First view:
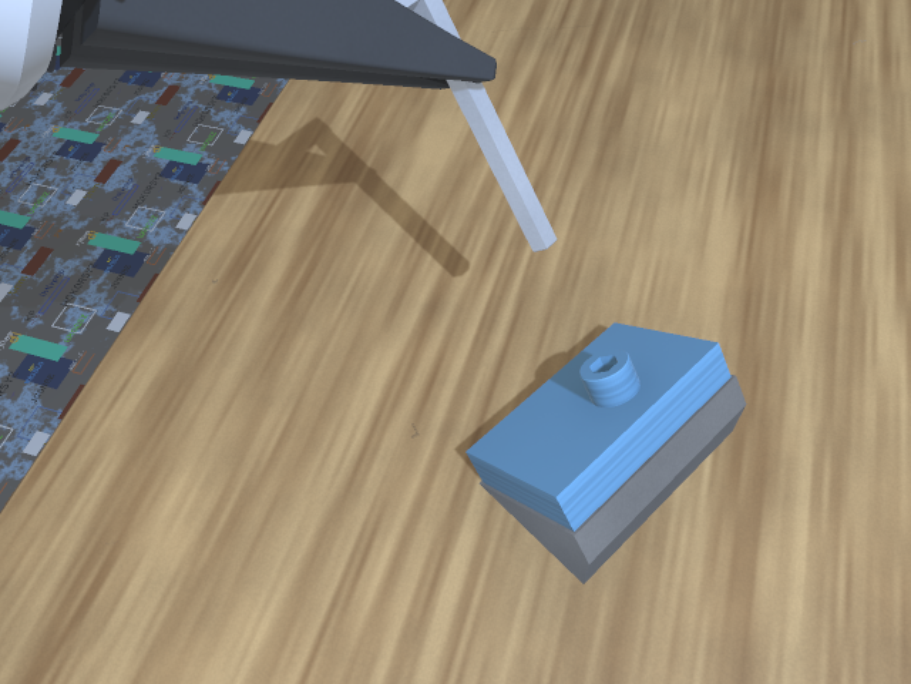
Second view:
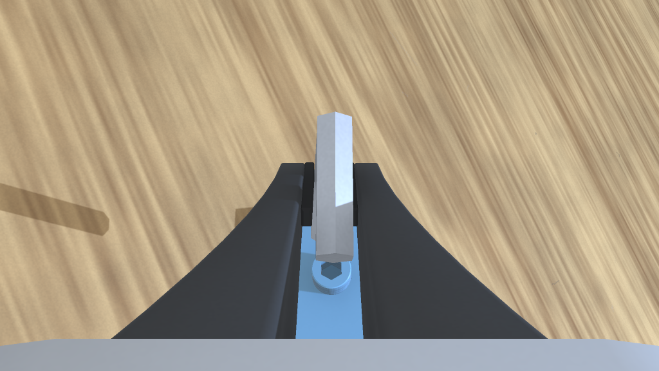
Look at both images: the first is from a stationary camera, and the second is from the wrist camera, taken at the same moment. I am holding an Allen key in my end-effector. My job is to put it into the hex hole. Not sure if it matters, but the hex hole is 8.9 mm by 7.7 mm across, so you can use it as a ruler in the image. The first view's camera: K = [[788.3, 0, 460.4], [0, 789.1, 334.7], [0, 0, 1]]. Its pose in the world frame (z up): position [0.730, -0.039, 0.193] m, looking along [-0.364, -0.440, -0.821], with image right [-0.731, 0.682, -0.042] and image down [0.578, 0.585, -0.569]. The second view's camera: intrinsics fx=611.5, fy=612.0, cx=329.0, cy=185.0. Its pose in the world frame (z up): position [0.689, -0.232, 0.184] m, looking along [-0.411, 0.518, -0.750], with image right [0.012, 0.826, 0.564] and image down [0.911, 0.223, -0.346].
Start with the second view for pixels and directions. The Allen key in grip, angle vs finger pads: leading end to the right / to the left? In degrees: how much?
3° left

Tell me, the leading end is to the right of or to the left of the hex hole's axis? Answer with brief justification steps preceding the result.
Leading end at (322, 232), hex hole at (331, 268)
Gap along the axis ≈ 40.3 mm
Pushed straight in, it lands at (325, 269)
Its miss has a component of 5.9 px to the left
Scale that way ≈ 2.66 px/mm
Offset = 5.9 / 2.66 = 2.2 mm
Answer: Left

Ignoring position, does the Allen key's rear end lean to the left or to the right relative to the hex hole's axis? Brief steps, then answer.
Leading end at (322, 232)
50 mm back along its center line: (329, 176)
If it were straight, that would be at (316, 161)
The difference has a component of 12.3 px to the right
At about 4.16 px/mm, that's 12.3 / 4.16 = 3.0 mm
Its rear end leans asin(3.0 / 50) = 3° that way, so its leading end points to the left
Answer: Right

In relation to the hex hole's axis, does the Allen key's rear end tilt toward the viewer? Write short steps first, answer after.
Leading end at (322, 232)
50 mm back along its center line: (329, 176)
If it were straight, that would be at (316, 161)
The difference has a component of 15.0 px toward the viewer
At about 3.75 px/mm, that's 15.0 / 3.75 = 4.0 mm
Its rear end leans asin(4.0 / 50) = 5° that way, so its leading end points away from the viewer
Answer: Yes

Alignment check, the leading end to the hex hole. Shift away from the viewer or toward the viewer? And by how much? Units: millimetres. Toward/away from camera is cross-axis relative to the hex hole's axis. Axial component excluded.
0.0 mm
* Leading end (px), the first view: (544, 243)
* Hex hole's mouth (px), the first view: (603, 364)
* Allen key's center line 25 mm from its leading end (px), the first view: (504, 164)
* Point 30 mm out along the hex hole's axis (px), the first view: (564, 276)
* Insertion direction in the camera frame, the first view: [0.43, 0.80, 0.41]
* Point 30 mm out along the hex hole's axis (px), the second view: (329, 242)
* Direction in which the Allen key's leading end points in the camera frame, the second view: [-0.05, 0.34, 0.94]
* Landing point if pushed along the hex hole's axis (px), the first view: (598, 363)
